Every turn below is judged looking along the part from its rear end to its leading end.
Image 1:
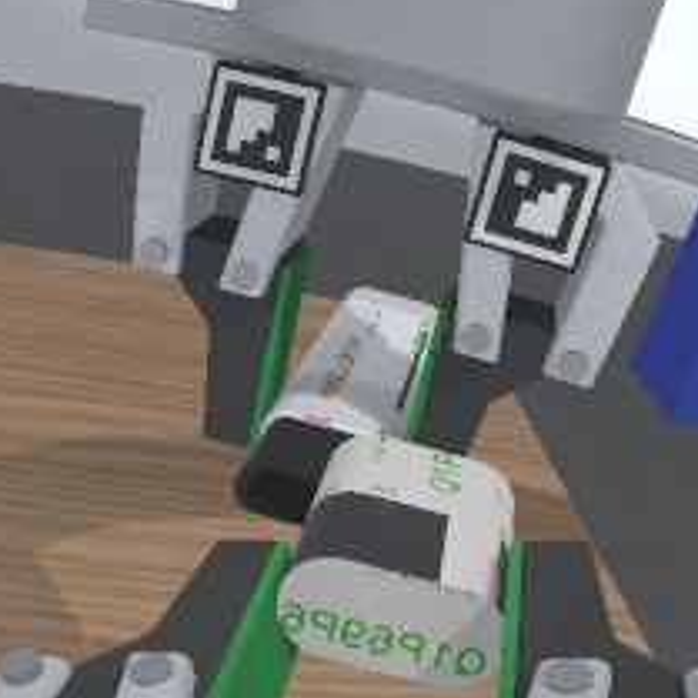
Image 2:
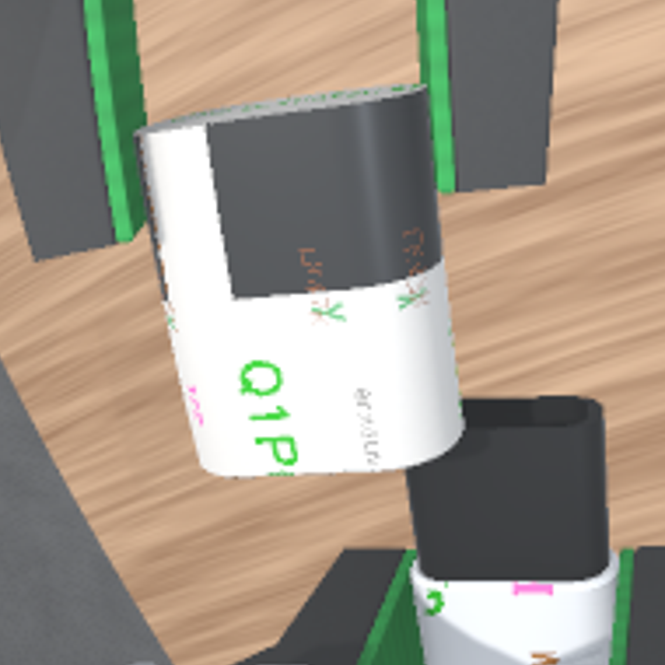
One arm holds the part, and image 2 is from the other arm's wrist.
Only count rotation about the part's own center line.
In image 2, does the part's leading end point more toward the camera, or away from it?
Away
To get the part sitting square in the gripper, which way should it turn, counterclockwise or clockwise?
Counterclockwise
